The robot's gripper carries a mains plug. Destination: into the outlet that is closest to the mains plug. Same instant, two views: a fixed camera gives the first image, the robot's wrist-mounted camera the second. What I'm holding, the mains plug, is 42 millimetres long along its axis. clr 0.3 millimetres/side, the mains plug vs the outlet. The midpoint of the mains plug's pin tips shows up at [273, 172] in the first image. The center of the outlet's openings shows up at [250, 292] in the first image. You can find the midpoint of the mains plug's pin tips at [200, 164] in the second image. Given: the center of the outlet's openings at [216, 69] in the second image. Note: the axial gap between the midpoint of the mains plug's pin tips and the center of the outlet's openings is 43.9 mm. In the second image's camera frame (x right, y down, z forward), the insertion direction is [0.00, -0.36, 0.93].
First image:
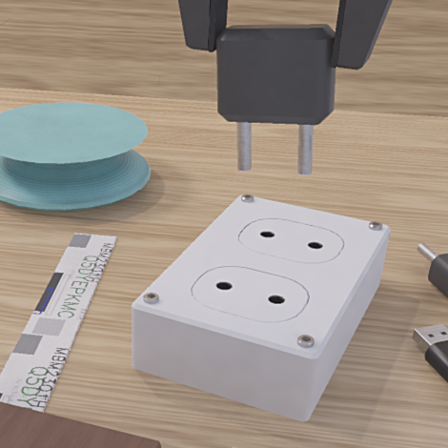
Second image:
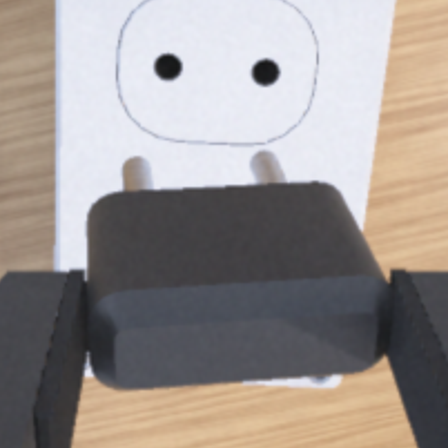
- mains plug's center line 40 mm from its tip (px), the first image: [276, 33]
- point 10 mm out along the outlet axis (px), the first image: [252, 267]
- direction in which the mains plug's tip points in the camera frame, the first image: [0.06, 0.88, 0.47]
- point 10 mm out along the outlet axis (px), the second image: [218, 86]
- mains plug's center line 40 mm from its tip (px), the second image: [244, 339]
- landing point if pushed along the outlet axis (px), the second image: [198, 73]
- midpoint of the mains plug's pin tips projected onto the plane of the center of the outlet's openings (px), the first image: [261, 293]
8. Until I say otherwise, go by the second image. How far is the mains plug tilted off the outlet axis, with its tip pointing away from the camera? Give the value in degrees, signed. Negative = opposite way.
-5
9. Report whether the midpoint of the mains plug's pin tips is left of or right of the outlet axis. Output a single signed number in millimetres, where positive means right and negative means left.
-3.7
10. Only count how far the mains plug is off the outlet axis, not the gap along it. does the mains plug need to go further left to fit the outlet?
no
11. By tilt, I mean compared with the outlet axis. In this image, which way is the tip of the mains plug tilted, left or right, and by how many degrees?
Left, 6 degrees
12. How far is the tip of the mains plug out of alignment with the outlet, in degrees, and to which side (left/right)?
6 degrees, left
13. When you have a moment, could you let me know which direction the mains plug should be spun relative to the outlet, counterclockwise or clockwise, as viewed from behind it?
Clockwise
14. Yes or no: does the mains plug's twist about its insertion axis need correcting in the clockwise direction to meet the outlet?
Yes
